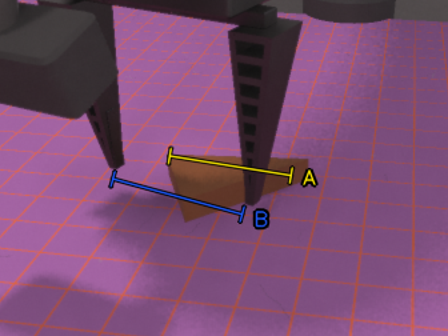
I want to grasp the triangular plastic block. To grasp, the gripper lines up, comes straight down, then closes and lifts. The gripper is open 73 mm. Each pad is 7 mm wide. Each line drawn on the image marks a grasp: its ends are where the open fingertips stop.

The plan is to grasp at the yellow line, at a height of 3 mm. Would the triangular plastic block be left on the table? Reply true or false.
true
